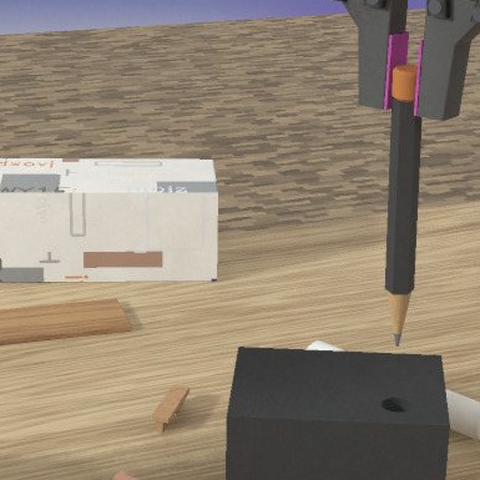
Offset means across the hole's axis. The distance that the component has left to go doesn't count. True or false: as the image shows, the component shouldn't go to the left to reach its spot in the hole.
True
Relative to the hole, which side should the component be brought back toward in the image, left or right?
Right
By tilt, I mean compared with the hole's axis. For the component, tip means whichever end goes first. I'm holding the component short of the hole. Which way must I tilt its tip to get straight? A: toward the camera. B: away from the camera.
A
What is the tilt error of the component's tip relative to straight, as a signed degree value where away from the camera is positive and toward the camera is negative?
+3.8°
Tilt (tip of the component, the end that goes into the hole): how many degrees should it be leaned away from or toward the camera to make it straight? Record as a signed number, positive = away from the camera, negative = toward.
-3.8°
